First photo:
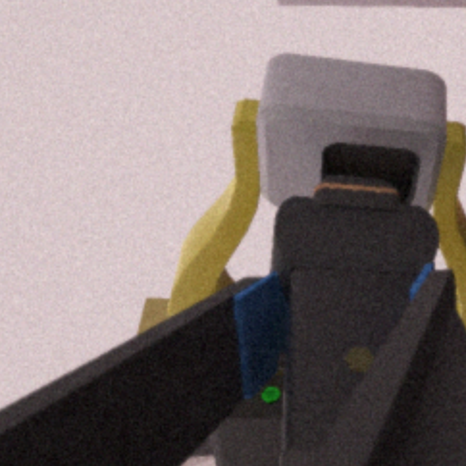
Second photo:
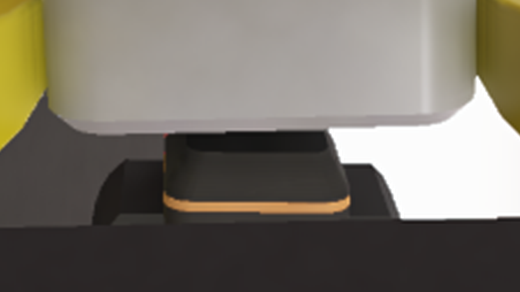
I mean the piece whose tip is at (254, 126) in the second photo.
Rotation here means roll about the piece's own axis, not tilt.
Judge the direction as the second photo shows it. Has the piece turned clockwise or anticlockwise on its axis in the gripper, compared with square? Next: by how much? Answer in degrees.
anticlockwise, 19°

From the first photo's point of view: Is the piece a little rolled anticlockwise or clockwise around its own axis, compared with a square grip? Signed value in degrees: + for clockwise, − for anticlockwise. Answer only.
19
